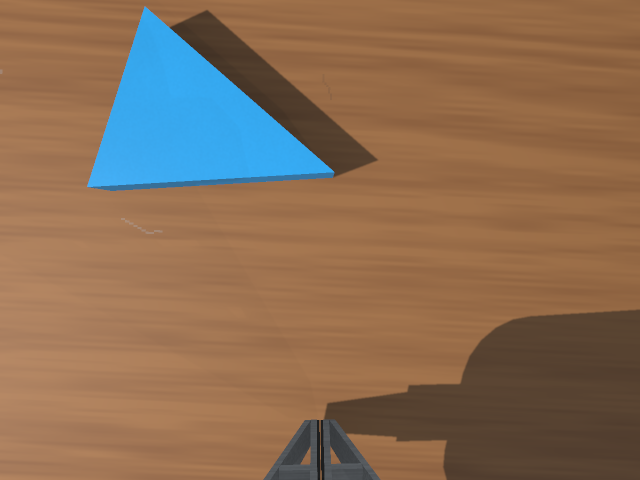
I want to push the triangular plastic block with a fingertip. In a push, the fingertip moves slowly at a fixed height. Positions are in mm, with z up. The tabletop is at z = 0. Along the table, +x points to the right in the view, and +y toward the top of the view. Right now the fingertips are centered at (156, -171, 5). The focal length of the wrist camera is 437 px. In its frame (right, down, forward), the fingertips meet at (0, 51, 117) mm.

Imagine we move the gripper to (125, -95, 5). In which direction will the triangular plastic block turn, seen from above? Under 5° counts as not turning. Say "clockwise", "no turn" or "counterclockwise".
no turn

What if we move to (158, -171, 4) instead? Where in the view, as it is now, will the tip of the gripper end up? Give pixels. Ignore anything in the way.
(327, 428)

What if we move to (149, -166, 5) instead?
(290, 415)
